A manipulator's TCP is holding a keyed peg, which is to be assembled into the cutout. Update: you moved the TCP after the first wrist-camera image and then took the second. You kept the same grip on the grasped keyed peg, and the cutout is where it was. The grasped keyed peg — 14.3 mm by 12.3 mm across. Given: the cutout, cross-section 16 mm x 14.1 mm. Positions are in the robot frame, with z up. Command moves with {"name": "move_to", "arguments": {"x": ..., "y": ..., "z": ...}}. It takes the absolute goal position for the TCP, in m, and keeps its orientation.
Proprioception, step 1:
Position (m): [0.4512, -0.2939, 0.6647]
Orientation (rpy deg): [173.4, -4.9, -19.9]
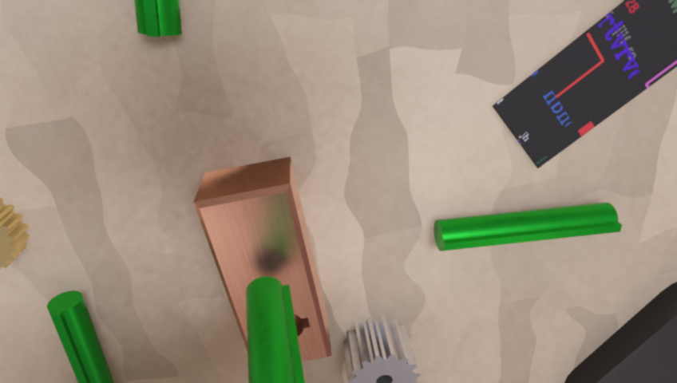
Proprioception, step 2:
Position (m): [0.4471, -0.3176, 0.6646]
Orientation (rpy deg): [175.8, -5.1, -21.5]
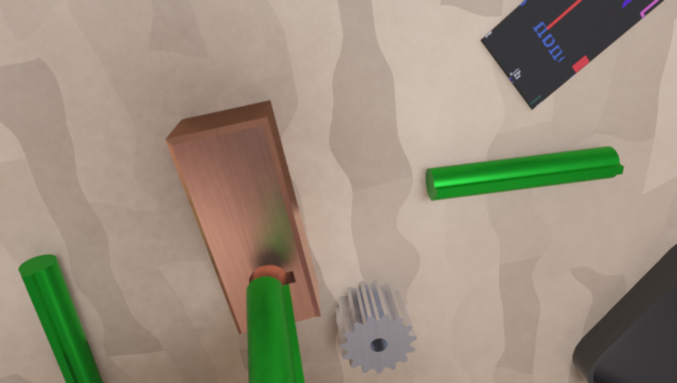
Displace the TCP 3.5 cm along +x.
{"name": "move_to", "arguments": {"x": 0.4821, "y": -0.3176, "z": 0.6646}}

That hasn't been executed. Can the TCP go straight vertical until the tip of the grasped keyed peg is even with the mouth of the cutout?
{"name": "move_to", "arguments": {"x": 0.4471, "y": -0.3176, "z": 0.6561}}

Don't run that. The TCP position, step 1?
[0.4512, -0.2939, 0.6647]

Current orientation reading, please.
[175.8, -5.1, -21.5]
